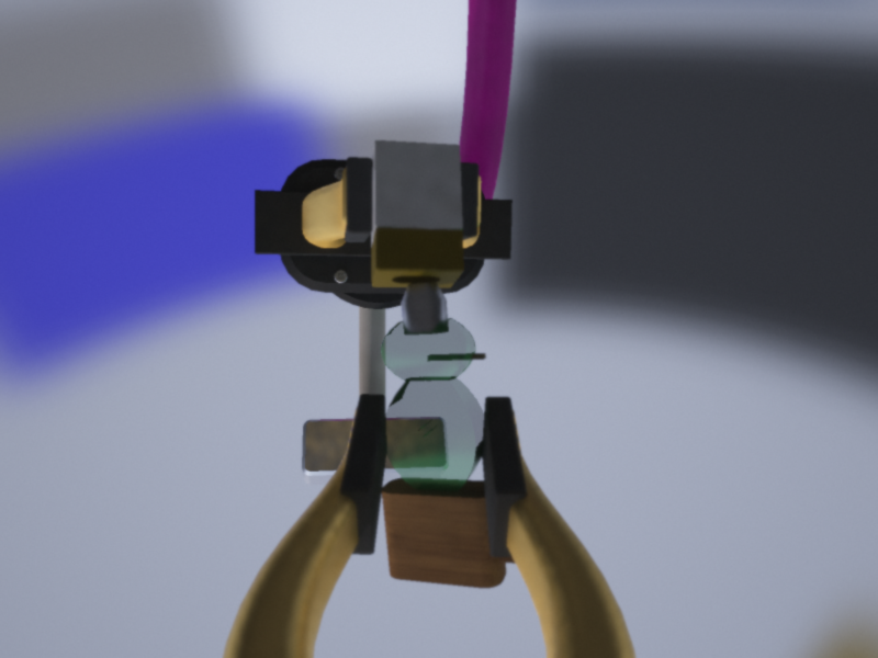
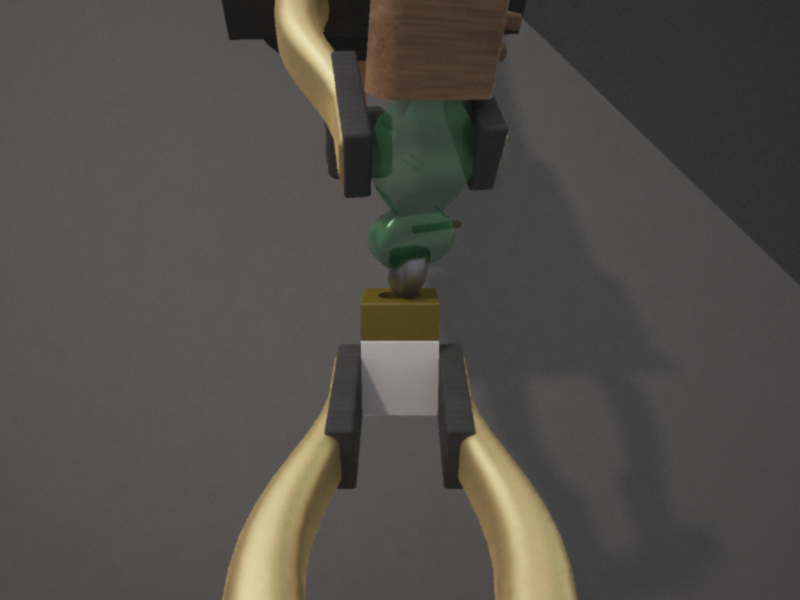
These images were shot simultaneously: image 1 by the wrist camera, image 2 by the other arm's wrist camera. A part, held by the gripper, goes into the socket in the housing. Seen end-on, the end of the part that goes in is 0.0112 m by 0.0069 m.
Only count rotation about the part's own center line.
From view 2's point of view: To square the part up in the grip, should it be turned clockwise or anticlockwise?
Clockwise

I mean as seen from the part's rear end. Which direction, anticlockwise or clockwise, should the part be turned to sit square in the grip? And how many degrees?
19° clockwise

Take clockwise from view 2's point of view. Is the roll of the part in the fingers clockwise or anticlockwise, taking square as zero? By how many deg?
19° anticlockwise

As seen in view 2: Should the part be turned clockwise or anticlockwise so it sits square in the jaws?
Clockwise
